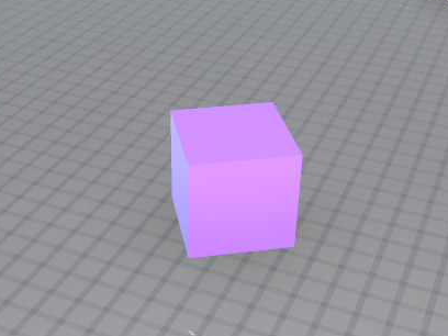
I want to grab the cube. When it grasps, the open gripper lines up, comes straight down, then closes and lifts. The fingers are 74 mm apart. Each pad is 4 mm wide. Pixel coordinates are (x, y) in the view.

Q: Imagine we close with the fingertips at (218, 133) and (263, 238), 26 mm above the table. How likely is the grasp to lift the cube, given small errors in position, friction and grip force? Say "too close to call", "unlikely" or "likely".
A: likely
